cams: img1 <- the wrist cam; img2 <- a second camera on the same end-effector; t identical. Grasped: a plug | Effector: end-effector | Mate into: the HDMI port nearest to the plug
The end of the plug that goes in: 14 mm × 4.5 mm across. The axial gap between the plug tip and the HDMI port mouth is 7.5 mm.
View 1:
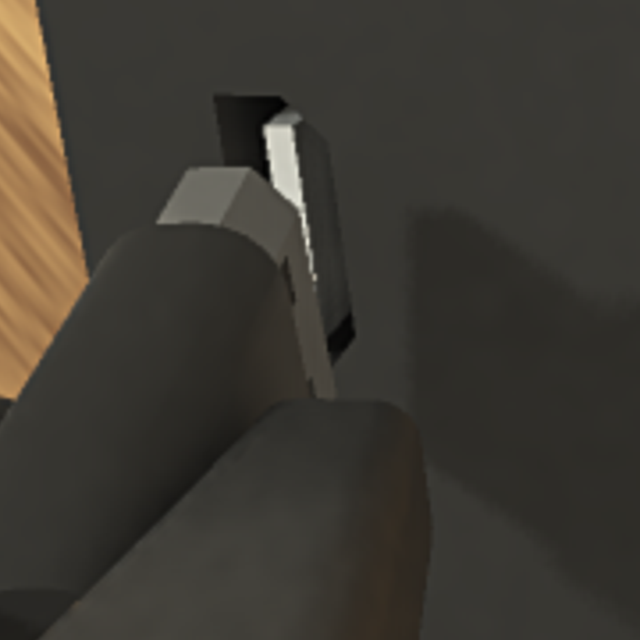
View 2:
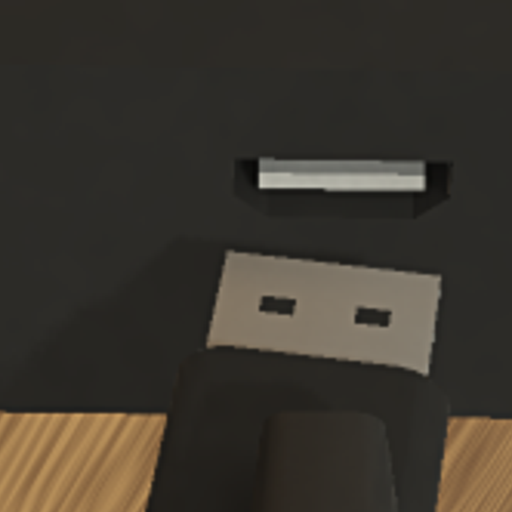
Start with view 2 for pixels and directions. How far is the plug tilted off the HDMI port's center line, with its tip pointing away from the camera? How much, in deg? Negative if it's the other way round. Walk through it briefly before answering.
Tip at [333, 283]
10 mm back along its center line: [311, 403]
If it were straight, that would be at [334, 396]
The difference has a component of 7.7 px away from the camera
At about 10.55 px/mm, that's 7.7 / 10.55 = 0.7 mm
Its rear end leans asin(0.7 / 10) = 4° that way, so its tip points toward the camera
So: -4
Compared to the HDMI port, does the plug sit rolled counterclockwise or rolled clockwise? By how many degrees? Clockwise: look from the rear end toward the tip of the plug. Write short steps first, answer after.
Across its tip, its midline runs from [228, 271] to [439, 296]
Matched to the HDMI port, that would run from [228, 271] to [439, 296]
So it's rolled about 0°
So: 0°
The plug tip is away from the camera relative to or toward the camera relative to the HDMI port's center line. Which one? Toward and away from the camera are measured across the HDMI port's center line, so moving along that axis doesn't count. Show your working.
View 2: tip at [333, 283], HDMI port at [341, 189]
View 1: tip at [270, 302], HDMI port at [289, 241]
Let g be the gap along the axis, d the offset away from view 2's camera, and s the offset to the right in view 2
s ≈ -0.6 mm
In view 2 it looks 6.1 mm out along the axis: 0.68 g + 0.74 d = 6.1
In view 1 it looks 2.7 mm out along the axis: 0.44 g - 0.68 d - 0.58 s = 2.7
Solving: g = 7.5 mm, d = 1.4 mm
So: away
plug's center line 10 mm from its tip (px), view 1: [219, 408]
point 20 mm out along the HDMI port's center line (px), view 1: [138, 389]
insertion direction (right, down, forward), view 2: [0.00, -0.79, 0.61]
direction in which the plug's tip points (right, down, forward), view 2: [0.14, -0.83, 0.54]
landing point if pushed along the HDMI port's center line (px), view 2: [333, 204]
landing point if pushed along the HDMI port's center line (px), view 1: [319, 251]
